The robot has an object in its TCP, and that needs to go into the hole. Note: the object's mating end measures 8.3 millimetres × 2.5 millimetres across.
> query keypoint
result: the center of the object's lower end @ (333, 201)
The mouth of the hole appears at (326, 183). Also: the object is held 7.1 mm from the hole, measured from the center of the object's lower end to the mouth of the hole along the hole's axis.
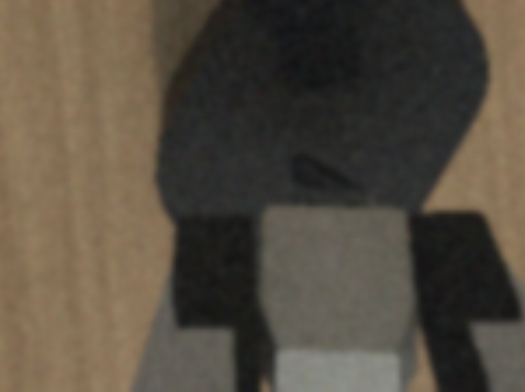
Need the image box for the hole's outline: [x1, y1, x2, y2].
[288, 154, 365, 212]
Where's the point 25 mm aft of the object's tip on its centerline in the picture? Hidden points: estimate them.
(337, 358)
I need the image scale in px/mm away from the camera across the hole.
9.6
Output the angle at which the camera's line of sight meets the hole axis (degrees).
27 degrees
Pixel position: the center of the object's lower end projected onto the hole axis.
(333, 220)
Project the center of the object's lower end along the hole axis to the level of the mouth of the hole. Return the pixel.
(326, 166)
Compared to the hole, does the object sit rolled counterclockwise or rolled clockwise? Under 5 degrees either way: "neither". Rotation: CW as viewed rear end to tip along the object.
counterclockwise
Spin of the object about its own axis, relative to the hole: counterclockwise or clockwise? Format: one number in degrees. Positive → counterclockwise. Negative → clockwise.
+32
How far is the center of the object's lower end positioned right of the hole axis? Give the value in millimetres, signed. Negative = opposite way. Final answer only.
0
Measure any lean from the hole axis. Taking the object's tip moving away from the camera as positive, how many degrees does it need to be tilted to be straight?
-3°
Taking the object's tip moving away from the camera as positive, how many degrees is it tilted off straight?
3°
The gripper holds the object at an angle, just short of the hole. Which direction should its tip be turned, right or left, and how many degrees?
Left, 4 degrees
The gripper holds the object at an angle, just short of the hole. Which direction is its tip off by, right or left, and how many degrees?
Right, 4 degrees
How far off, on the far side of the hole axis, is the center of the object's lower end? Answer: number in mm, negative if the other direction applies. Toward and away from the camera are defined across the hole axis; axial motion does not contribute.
-2
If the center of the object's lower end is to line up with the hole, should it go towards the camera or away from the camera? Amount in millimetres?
away, 2 mm
